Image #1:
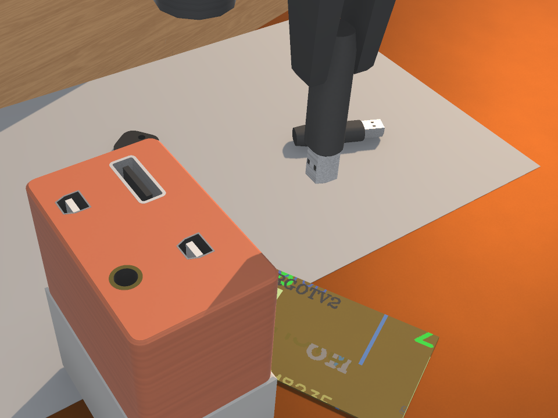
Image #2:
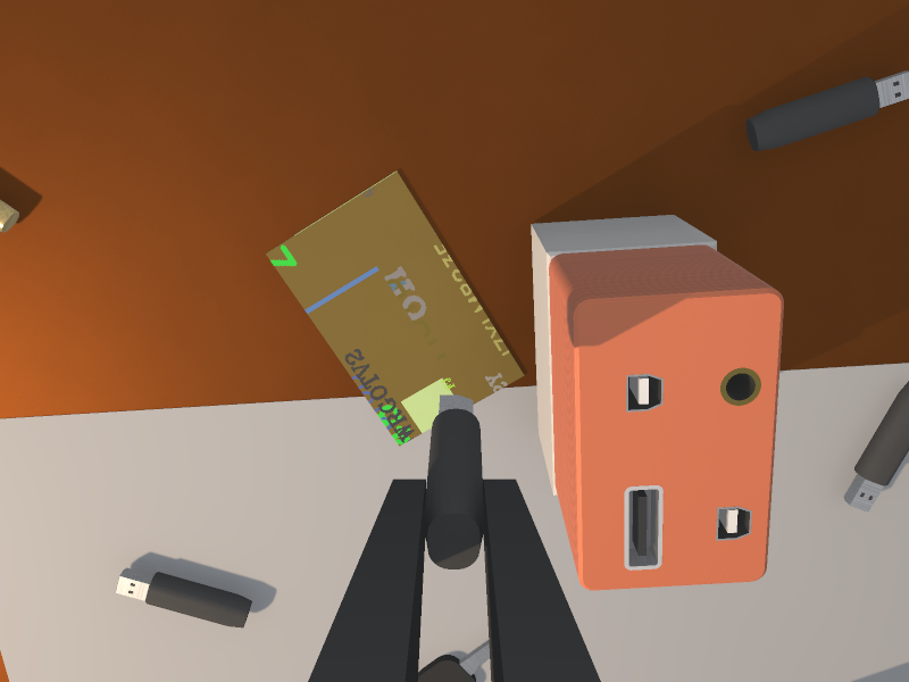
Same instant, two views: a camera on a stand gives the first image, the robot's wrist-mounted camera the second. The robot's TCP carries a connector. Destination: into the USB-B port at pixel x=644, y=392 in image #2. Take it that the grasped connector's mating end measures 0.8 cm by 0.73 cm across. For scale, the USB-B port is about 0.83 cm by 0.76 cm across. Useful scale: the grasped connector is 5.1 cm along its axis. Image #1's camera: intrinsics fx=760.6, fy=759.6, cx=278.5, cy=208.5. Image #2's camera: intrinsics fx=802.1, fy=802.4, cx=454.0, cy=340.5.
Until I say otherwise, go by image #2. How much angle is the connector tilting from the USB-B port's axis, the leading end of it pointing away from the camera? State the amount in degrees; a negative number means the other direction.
-1
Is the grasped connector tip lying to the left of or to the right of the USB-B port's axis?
Left
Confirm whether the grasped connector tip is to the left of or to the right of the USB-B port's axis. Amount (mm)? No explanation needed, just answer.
42.0 mm left
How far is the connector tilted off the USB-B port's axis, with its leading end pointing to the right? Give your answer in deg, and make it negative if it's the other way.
+1
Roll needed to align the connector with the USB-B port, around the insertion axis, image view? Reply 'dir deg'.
ccw 4
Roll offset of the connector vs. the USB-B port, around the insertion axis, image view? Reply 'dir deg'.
cw 4
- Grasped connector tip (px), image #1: x=320, y=175
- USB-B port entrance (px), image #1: x=194, y=247
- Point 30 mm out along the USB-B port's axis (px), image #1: x=191, y=169
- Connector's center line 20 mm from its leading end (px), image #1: x=326, y=122
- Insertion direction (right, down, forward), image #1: [-0.05, 0.73, 0.68]
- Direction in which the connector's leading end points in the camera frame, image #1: [-0.05, 0.75, 0.66]
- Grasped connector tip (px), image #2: x=456, y=411
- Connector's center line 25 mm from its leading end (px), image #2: x=455, y=465
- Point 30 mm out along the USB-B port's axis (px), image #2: x=679, y=449
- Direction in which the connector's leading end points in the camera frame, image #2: [0.01, -0.33, 0.94]
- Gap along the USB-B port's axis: 9.7 mm
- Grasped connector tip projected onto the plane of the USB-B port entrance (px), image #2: x=456, y=394
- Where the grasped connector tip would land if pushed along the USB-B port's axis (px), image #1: x=317, y=198
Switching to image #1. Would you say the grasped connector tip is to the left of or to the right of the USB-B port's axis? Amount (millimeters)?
36.9 mm right
